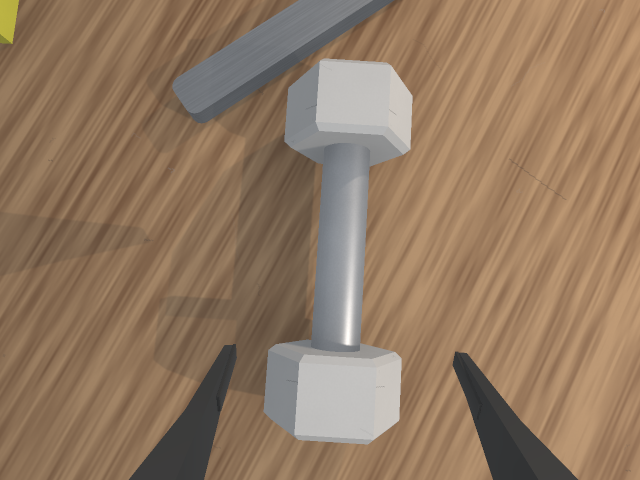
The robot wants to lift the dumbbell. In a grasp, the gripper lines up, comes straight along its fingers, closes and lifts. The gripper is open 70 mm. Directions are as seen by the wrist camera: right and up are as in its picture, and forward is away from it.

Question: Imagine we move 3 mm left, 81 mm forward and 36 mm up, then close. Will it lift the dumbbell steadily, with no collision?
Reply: Yes.

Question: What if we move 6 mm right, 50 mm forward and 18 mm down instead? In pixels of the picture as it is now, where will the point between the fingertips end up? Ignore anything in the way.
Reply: (352, 364)

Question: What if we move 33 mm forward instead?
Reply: (340, 332)

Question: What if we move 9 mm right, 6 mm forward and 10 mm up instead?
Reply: (372, 319)

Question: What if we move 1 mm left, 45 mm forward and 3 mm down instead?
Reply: (337, 333)
